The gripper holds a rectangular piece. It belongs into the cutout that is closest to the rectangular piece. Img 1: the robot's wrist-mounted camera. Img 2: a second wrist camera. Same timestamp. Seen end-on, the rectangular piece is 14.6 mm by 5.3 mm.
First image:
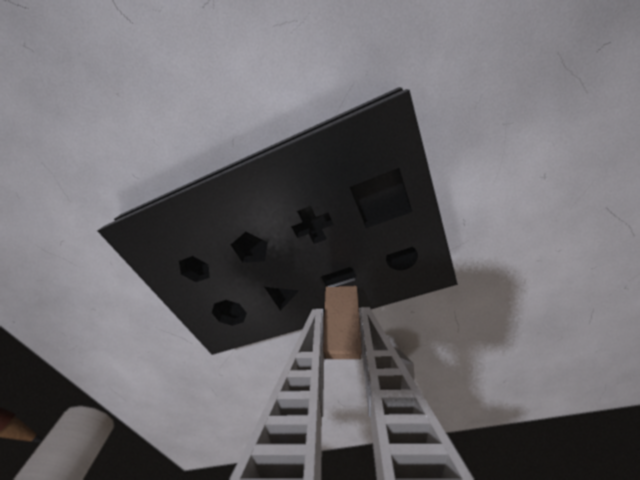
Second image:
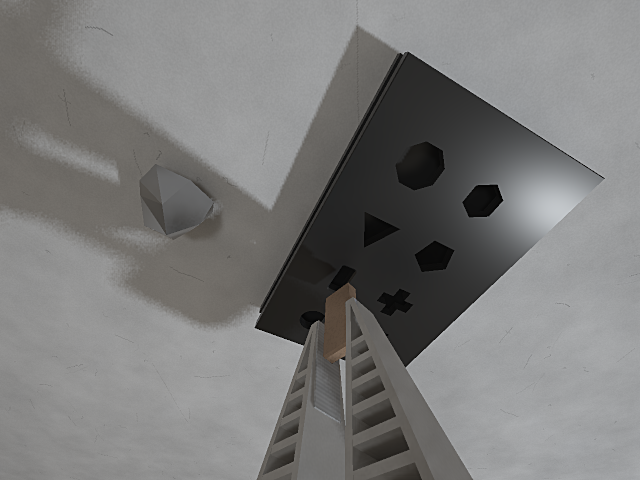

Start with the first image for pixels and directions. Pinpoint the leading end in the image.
(341, 289)

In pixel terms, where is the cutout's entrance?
(338, 278)

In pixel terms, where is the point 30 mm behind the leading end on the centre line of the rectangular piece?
(342, 342)

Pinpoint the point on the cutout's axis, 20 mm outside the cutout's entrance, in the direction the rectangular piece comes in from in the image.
(339, 305)

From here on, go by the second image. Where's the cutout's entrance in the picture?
(341, 280)

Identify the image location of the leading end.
(340, 292)

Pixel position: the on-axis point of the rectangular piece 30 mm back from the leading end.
(341, 340)

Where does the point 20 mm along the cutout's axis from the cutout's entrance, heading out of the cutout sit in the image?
(343, 307)

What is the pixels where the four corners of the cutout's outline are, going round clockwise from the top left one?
(343, 265), (356, 271), (339, 293), (327, 288)

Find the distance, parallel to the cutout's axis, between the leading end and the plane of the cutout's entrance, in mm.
8.9 mm

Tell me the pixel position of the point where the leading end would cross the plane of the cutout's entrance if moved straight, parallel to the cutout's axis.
(339, 281)

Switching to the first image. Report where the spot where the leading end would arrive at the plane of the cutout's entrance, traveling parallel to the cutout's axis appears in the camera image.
(340, 277)

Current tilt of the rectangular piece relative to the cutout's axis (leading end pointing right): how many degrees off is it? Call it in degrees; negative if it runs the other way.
1

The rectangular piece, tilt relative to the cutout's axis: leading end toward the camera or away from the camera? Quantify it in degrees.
Toward, 3°

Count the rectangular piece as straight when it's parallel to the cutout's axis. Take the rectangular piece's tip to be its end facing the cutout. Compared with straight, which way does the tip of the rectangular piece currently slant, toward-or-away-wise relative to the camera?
Toward the camera

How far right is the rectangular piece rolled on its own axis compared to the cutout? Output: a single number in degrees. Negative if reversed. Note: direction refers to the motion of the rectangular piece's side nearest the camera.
19
